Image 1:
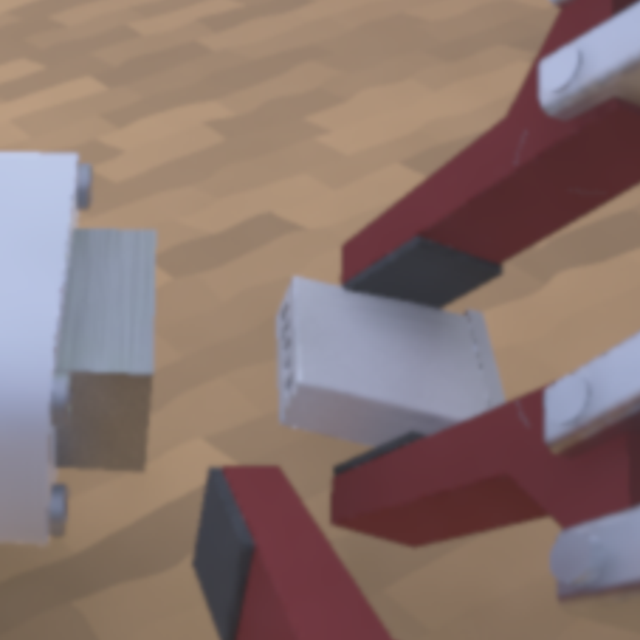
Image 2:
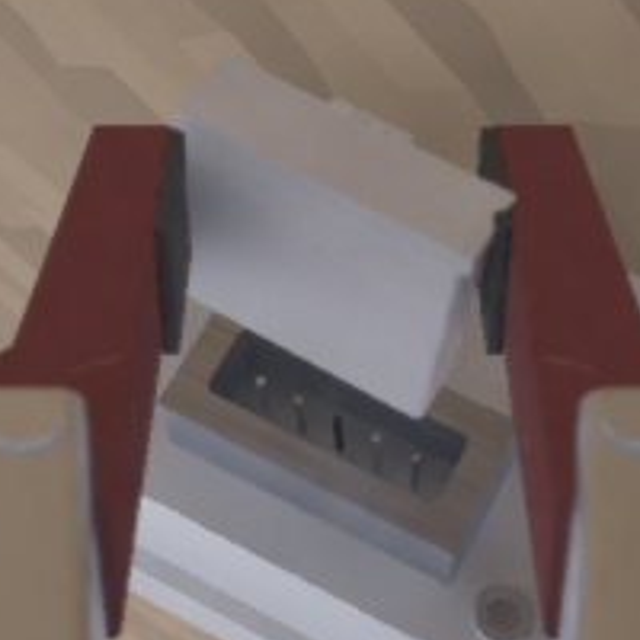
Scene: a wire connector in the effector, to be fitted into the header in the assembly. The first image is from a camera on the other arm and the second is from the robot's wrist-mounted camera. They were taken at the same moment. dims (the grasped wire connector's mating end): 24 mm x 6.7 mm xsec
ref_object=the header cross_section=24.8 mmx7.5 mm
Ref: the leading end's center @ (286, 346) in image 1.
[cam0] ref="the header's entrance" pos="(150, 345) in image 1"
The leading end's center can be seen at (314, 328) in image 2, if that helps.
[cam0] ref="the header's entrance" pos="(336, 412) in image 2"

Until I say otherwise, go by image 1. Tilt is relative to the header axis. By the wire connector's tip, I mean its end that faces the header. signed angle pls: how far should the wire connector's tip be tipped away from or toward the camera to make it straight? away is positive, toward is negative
+4°
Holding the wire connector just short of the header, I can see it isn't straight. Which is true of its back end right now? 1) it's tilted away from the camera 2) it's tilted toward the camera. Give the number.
1
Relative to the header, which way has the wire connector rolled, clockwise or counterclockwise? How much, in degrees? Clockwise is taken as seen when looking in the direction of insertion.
Clockwise, 1°
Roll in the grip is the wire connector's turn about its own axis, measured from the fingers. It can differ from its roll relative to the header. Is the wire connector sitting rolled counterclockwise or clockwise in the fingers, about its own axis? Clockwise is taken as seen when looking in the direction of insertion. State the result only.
Clockwise
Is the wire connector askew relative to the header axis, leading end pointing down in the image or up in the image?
Up
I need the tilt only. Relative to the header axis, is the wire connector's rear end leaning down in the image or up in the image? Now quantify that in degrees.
Down, 11°
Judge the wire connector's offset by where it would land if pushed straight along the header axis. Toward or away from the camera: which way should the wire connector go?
Toward the camera
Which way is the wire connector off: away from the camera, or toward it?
away
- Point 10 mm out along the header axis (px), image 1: (235, 348)
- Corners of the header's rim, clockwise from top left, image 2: (243, 325), (472, 437), (436, 506), (203, 389)
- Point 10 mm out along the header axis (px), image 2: (331, 371)
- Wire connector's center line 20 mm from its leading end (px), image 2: (338, 183)
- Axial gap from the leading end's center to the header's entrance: 16.1 mm
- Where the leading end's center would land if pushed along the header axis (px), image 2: (323, 398)
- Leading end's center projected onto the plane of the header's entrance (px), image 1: (150, 342)
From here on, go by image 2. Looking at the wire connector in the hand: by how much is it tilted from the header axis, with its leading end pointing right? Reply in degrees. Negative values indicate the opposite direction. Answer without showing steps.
-9
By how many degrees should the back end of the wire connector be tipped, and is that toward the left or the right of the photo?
9°, toward the left.
